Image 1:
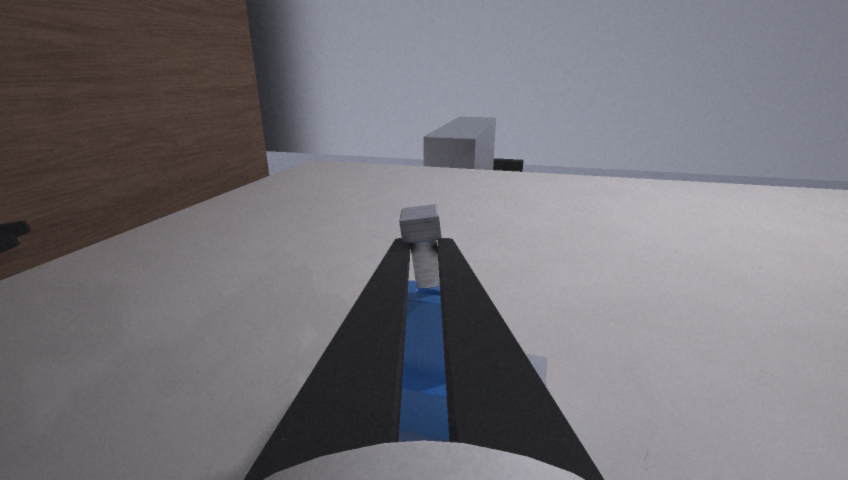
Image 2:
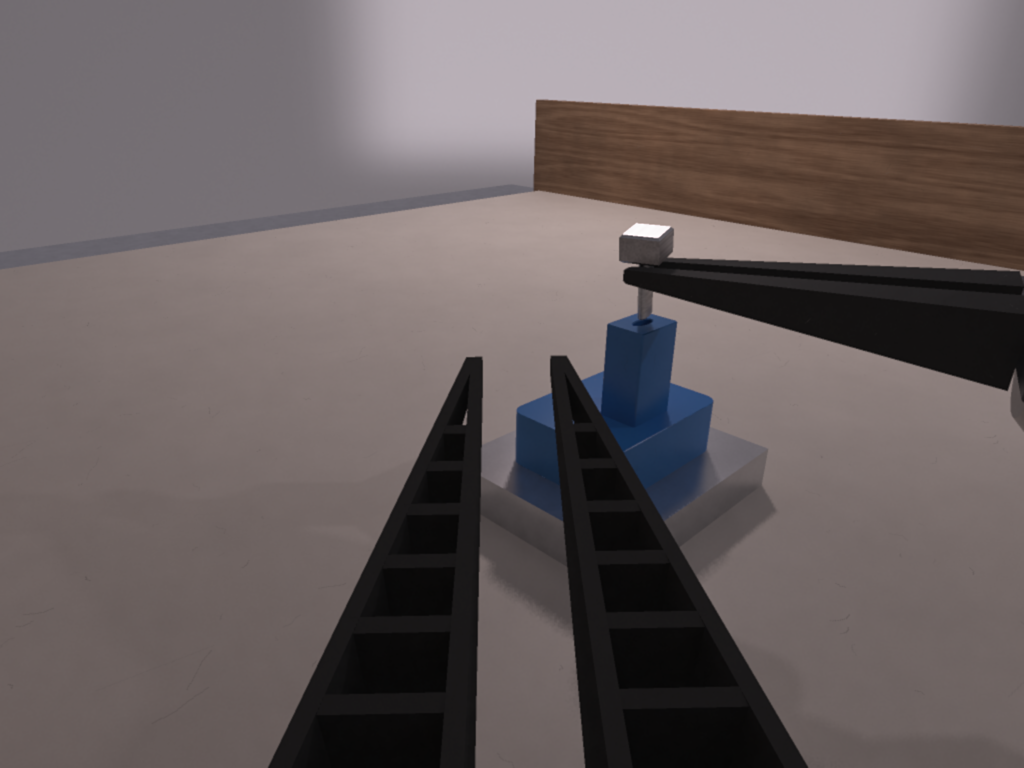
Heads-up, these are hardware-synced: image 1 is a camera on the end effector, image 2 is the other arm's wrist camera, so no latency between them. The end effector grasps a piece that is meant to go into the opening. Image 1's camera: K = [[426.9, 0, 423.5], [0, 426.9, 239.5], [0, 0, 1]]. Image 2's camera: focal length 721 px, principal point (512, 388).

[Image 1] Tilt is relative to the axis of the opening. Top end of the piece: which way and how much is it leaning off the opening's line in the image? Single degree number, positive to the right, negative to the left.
-7.2°
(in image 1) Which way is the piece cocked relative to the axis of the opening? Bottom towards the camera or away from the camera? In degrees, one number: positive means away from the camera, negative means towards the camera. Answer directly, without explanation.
-1.5
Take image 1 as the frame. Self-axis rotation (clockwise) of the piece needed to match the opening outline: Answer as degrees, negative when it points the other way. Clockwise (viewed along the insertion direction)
15.2
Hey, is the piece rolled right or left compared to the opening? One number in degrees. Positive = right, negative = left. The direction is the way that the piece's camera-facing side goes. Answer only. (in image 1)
15.2
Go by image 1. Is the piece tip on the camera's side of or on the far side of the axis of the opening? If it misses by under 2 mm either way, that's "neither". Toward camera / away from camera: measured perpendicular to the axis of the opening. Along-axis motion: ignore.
neither
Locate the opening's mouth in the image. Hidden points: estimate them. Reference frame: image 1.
(429, 291)
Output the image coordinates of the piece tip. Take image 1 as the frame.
(429, 286)
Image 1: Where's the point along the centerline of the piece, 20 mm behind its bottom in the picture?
(423, 242)
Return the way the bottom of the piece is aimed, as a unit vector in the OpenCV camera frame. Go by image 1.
[0.12, 0.93, 0.34]
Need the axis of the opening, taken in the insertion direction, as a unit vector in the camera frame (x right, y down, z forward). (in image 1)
[0.00, 0.93, 0.37]
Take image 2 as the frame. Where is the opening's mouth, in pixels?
(642, 322)
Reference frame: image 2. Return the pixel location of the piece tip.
(644, 315)
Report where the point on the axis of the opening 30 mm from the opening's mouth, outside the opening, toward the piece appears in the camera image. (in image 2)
(649, 246)
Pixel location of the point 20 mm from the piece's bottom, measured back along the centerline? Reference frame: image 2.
(646, 266)
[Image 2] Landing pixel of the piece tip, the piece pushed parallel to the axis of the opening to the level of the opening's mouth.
(644, 322)
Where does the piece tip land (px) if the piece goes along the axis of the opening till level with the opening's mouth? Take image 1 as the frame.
(429, 292)
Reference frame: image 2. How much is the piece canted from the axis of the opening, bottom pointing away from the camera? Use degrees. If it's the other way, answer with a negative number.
6.3
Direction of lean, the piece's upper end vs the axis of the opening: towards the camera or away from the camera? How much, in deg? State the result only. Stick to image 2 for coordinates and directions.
6.3° towards
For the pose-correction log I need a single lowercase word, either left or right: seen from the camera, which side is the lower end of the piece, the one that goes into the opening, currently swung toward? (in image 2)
right
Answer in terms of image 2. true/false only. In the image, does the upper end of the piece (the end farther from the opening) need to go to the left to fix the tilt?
false
